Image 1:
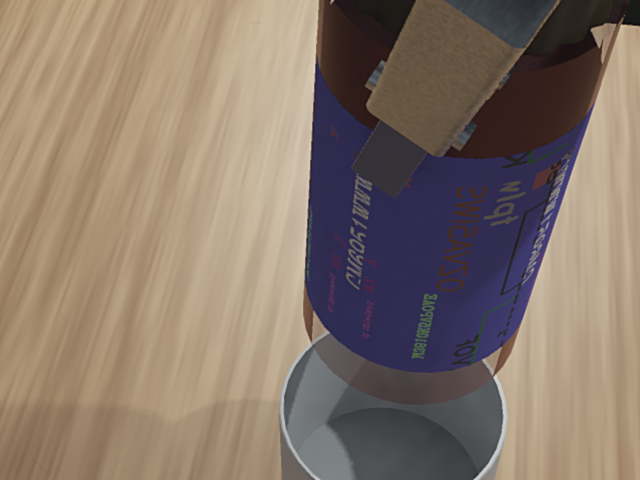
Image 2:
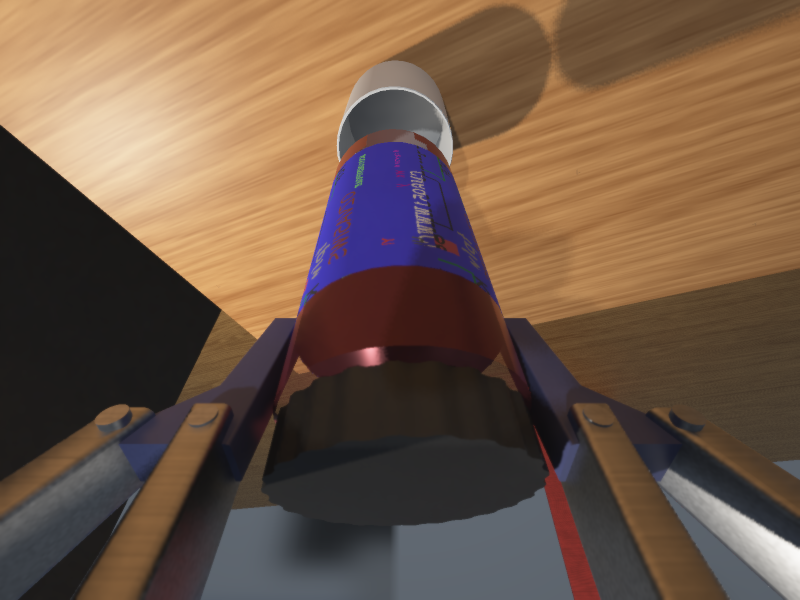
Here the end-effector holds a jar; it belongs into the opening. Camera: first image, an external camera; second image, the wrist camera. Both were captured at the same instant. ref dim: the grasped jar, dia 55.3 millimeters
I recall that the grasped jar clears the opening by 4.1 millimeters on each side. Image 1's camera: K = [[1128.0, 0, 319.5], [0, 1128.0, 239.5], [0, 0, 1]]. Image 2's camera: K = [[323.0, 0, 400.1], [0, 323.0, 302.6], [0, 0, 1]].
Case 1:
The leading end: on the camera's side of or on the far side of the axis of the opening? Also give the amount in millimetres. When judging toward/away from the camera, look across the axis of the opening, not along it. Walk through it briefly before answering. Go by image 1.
Image 1: leading end at (409, 313), opening at (393, 406)
Image 2: leading end at (393, 191), opening at (395, 154)
Let g be the gap along the axis, d the offset away from image 1's camera, and s the offset to the right in image 1
s ≈ 1.8 mm
In image 1 it looks 23.9 mm out along the axis: 0.54 g + 0.84 d = 23.9
In image 2 it looks -0.1 mm across the axis (right is positive): -0.92 d - 0.39 s = -0.1
Solving: g = 45.3 mm, d = -0.7 mm
So: 0.7 mm to the camera's side
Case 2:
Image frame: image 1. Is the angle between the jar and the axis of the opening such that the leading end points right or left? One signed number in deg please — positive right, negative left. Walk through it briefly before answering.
Leading end at (409, 313)
50 mm back along its center line: (433, 189)
If it were straight, that would be at (424, 180)
The difference has a component of 9.5 px right
At about 4.5 px/mm, that's 9.5 / 4.5 = 2.1 mm
Its tail end leans asin(2.1 / 50) = 2° that way, so its leading end points left
So: -2
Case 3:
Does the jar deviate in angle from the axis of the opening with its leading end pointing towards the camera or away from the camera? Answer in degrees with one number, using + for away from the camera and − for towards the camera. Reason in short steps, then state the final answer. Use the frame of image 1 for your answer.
If it were straight, the jar would be seen about 37° from end-on
It's seen about 34° from end-on
Its tail end leans 37 - 34 = 3° towards the camera, so its leading end points away from the camera
So: 3
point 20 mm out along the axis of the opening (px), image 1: (397, 367)
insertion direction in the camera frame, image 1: [-0.01, 0.65, 0.76]
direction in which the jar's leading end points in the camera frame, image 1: [-0.04, 0.61, 0.79]
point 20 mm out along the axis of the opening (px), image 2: (394, 170)
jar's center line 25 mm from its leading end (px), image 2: (395, 219)
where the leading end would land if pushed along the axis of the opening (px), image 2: (395, 150)
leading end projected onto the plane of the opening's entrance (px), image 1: (399, 408)
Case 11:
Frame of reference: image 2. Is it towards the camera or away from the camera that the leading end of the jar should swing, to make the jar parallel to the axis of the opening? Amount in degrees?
3° towards
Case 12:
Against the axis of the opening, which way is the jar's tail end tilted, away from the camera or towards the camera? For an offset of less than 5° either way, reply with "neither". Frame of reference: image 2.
neither
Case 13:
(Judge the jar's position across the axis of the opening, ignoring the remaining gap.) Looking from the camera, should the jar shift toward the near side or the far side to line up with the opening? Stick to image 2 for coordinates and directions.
Far side
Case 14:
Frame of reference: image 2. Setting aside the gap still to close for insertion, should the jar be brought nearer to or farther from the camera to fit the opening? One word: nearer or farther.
farther
